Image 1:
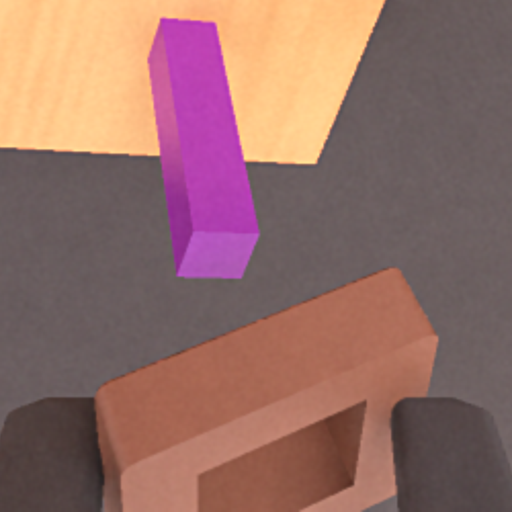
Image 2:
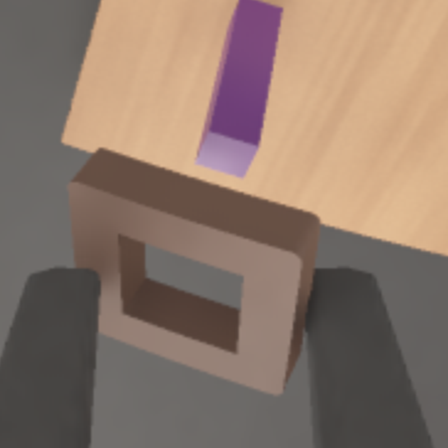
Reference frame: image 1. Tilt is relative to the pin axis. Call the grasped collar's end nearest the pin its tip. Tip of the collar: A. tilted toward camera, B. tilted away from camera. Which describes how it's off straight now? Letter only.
A
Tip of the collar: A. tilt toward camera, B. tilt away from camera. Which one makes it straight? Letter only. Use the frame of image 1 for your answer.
B
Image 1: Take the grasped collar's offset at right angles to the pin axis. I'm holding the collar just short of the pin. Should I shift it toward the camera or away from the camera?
I should shift it away from the camera.
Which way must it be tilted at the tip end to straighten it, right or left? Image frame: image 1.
right
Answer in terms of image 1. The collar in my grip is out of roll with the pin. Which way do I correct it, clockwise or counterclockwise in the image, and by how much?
Clockwise, by 16°.
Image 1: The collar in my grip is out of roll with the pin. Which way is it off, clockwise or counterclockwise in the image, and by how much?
Counterclockwise, by 16°.
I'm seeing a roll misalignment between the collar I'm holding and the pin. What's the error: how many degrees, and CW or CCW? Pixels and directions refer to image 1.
16° CCW
